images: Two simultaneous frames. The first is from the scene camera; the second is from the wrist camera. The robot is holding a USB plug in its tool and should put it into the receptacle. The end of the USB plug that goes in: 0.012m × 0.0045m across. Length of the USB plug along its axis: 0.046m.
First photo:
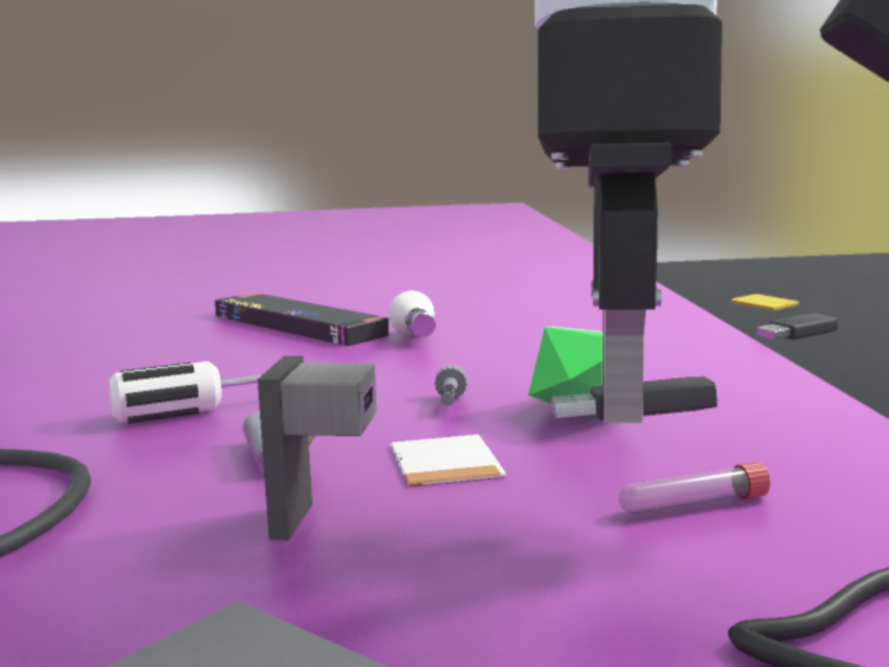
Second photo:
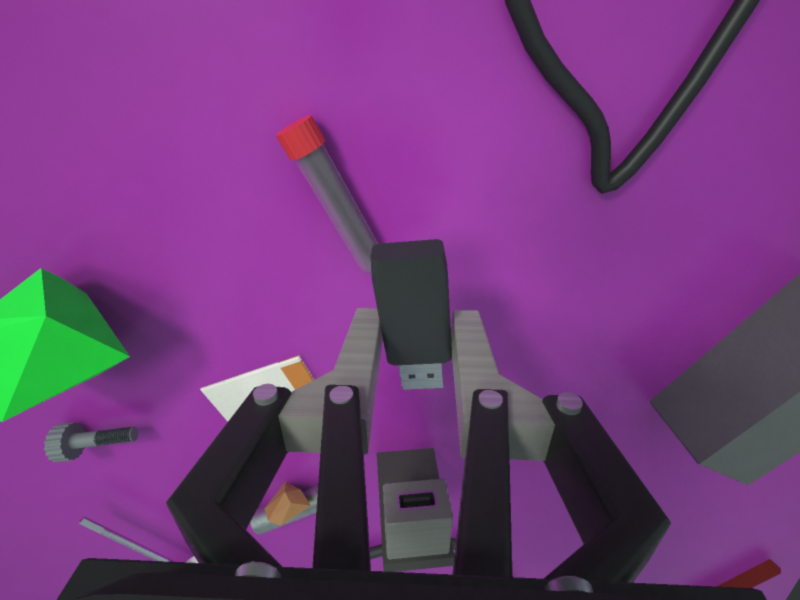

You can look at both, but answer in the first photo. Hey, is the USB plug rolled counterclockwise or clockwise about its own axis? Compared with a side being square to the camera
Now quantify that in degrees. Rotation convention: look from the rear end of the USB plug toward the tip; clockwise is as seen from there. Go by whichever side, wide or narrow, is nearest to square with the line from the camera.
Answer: Counterclockwise, 10°
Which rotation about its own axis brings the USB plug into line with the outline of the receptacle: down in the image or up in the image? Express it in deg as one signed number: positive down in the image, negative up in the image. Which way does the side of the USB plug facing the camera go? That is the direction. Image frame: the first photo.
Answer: +8
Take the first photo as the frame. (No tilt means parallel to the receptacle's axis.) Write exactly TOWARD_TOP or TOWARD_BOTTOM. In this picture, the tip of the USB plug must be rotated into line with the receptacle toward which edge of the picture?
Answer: TOWARD_TOP
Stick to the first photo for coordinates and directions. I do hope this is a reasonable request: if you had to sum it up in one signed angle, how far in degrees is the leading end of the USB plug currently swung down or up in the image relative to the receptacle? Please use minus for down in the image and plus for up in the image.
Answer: -7°
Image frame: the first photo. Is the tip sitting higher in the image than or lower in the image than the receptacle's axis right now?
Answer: Lower
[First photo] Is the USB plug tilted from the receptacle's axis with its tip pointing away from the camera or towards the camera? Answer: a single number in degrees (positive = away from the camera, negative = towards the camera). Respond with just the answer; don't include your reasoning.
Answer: -5
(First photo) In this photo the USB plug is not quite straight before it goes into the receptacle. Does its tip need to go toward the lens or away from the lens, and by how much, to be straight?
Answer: Away from the lens, 5°
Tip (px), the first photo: (553, 407)
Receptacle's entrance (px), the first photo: (368, 398)
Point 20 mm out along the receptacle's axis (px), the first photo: (434, 399)
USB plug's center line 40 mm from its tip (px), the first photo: (689, 393)
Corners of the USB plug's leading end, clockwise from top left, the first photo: (551, 397), (554, 403), (555, 418), (552, 411)
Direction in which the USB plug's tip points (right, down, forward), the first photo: [-0.99, 0.11, 0.03]
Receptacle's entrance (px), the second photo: (417, 500)
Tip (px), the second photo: (422, 383)
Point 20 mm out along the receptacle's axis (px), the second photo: (418, 464)
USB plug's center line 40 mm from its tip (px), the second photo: (409, 271)
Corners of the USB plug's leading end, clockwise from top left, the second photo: (402, 378), (443, 376), (443, 388), (402, 390)
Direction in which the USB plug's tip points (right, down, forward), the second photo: [0.11, 0.77, 0.63]
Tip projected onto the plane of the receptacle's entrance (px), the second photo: (419, 495)
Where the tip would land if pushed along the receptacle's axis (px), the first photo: (368, 405)
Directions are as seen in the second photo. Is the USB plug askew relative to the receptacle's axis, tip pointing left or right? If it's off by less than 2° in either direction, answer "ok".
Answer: Right
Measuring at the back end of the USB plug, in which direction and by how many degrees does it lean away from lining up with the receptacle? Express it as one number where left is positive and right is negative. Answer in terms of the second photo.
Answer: +6°
